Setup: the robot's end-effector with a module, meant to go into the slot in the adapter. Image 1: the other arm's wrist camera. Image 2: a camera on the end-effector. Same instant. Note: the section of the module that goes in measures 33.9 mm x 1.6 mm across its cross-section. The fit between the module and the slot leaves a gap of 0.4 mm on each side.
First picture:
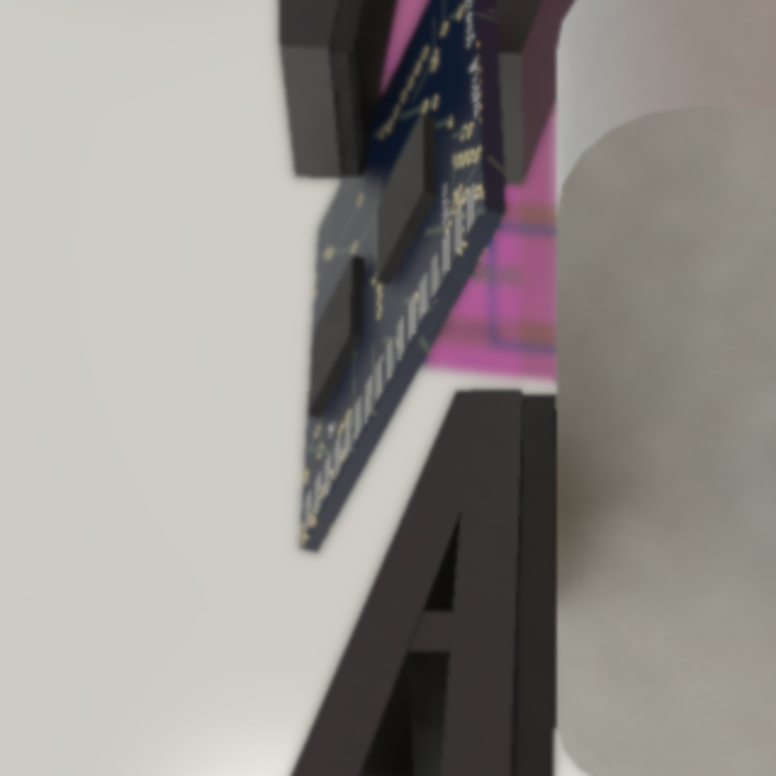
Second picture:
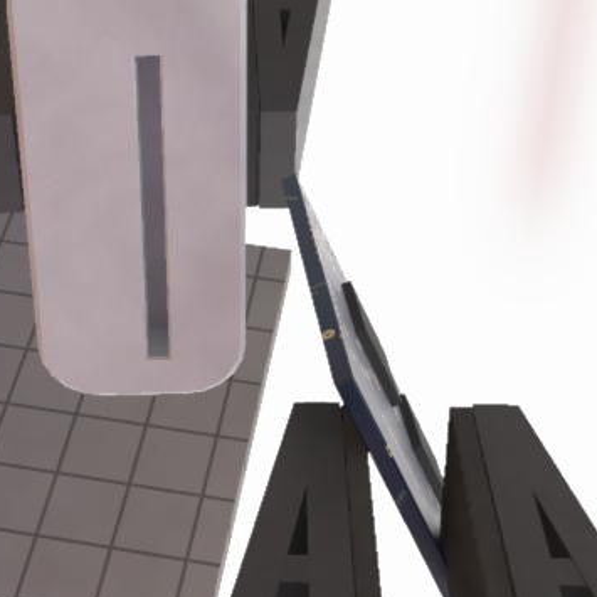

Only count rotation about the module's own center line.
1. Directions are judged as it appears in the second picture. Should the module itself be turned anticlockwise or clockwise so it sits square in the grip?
Clockwise
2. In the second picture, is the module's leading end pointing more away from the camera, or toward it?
Away
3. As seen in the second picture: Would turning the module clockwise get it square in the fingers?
Yes
